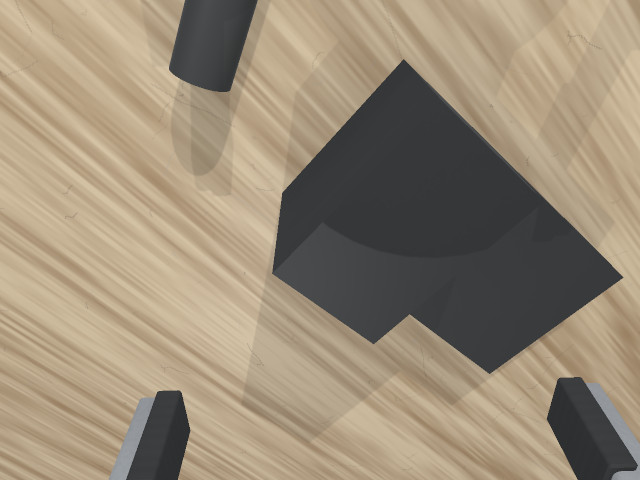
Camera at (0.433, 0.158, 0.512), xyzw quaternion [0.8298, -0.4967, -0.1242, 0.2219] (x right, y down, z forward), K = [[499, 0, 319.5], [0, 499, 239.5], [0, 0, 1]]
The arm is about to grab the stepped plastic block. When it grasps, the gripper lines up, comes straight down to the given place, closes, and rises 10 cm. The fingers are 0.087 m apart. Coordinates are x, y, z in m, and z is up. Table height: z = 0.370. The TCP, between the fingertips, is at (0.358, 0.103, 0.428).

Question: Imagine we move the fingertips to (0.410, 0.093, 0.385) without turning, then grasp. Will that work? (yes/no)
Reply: no

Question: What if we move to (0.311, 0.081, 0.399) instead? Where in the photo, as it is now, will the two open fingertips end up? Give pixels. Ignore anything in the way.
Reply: (215, 451) and (471, 442)
